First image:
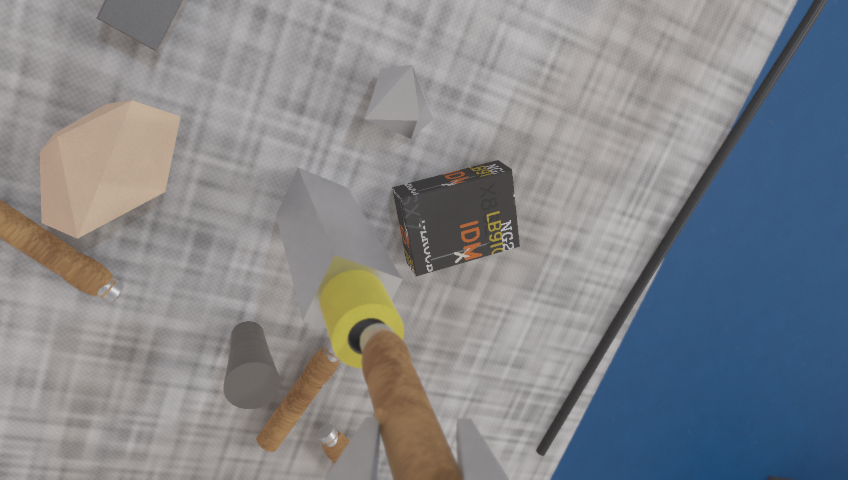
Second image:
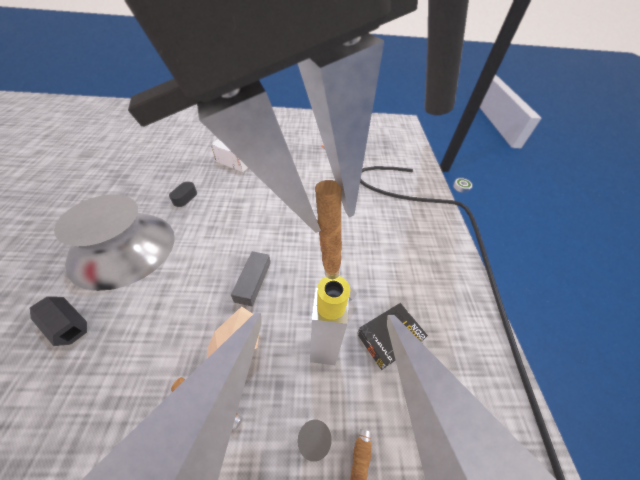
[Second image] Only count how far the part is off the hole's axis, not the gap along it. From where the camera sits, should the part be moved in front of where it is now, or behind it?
in front

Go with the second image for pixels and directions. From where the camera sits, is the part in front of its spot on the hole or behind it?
behind

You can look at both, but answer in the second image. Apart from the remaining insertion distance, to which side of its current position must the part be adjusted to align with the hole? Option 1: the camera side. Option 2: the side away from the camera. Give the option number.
1

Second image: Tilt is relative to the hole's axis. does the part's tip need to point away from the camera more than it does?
yes

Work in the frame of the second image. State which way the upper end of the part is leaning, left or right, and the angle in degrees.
Left, 7 degrees

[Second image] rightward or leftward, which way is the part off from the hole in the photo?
leftward
